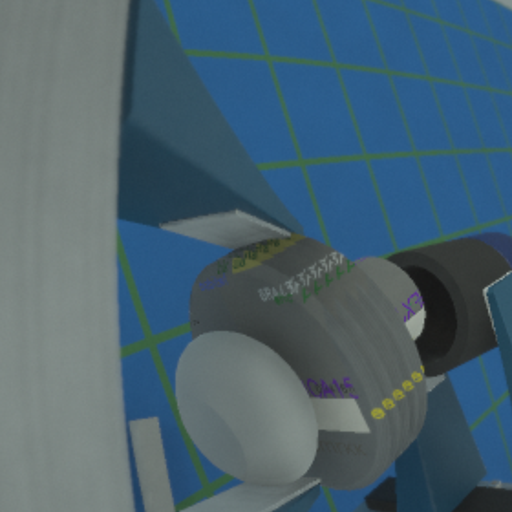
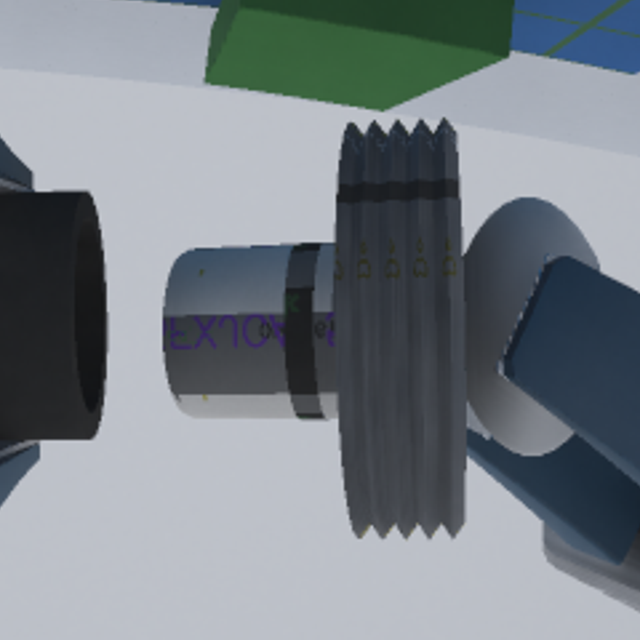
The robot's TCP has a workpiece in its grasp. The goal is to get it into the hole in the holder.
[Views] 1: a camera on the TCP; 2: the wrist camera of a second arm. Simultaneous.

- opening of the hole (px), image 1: (414, 315)
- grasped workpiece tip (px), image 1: (384, 300)
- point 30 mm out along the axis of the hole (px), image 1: (332, 345)
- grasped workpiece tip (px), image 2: (188, 333)
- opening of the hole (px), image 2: (90, 314)
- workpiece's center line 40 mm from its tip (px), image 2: (473, 327)
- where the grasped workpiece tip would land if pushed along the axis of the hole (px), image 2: (98, 335)
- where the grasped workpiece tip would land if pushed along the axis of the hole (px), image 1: (418, 289)
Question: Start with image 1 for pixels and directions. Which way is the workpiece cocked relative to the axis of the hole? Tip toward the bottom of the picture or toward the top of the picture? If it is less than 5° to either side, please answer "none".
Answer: up
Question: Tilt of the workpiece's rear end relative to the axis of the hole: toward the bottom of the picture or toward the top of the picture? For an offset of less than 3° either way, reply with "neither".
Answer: down
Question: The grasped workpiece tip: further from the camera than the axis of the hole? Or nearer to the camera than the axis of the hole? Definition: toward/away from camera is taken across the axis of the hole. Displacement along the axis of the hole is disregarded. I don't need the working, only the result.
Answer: nearer
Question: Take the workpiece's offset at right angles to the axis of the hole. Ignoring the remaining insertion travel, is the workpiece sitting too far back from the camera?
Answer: No.
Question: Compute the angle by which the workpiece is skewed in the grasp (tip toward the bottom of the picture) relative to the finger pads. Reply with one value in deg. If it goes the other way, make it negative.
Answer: -28
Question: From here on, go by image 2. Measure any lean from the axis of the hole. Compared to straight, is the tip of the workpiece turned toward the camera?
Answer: No
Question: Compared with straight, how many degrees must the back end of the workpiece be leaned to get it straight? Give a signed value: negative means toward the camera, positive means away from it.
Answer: +15°
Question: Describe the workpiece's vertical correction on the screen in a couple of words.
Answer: Move it up
